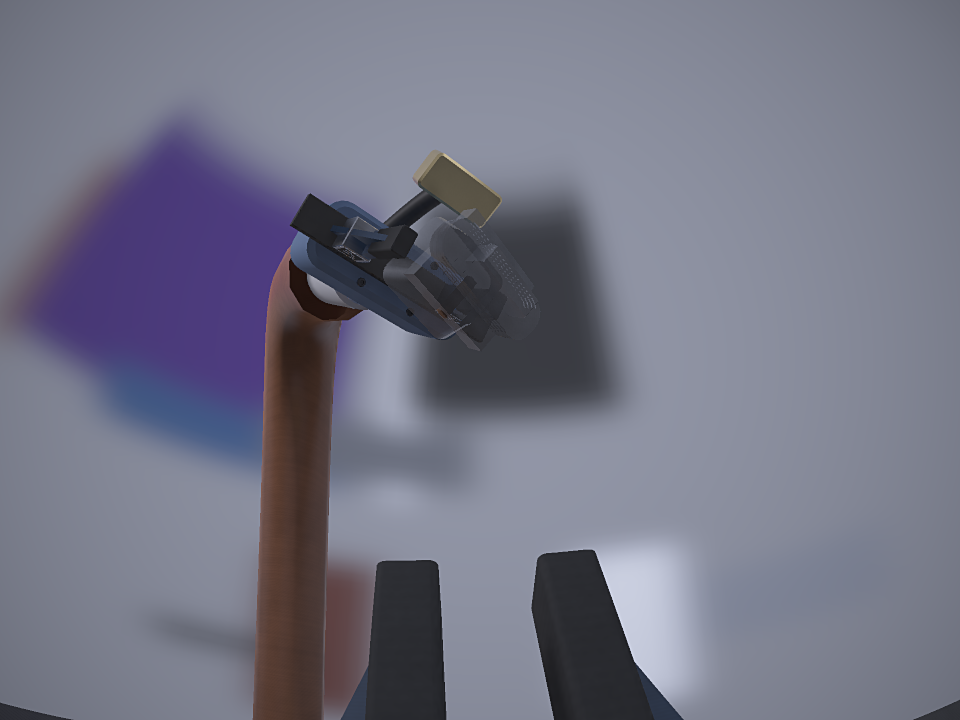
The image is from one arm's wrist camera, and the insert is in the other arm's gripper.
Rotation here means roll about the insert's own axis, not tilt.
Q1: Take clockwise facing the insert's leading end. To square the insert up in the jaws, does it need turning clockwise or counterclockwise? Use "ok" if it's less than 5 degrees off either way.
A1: counterclockwise
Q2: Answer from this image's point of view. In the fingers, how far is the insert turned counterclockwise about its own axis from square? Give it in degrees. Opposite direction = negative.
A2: -15
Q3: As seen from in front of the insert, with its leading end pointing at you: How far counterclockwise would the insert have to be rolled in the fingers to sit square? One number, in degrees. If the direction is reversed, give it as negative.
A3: 15
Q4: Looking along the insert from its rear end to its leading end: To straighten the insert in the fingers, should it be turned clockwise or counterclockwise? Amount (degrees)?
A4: clockwise, 15 degrees
